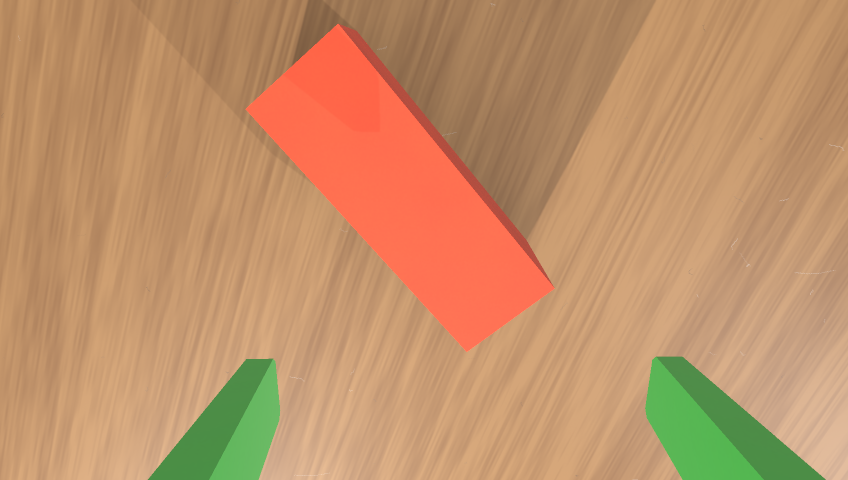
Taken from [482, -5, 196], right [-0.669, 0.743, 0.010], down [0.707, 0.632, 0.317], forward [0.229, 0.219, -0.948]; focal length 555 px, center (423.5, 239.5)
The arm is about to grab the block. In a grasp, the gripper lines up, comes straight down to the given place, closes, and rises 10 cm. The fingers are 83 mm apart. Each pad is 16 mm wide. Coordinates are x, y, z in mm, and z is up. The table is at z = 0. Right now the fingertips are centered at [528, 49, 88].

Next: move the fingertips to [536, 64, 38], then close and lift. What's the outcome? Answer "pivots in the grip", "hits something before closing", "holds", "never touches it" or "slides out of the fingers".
slides out of the fingers

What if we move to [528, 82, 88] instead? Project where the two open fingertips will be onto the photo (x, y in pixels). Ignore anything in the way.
[387, 465] and [738, 462]

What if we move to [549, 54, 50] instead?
[278, 367] and [554, 366]
